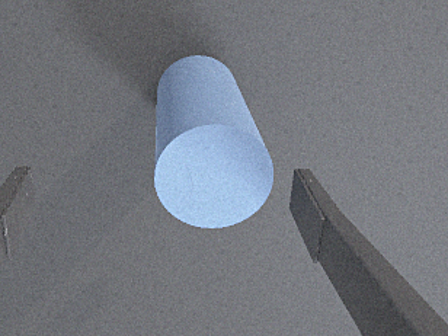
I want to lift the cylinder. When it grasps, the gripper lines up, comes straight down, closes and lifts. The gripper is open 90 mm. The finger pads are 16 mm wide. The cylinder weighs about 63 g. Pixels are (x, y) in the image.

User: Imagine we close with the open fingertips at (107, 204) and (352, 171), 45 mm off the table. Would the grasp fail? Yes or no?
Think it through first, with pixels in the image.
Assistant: Way in: clear.
The fingers overlap it by 27 mm from their tips.
They meet a corner or a slope.
That's too steep for friction to hold.
Answer: Yes
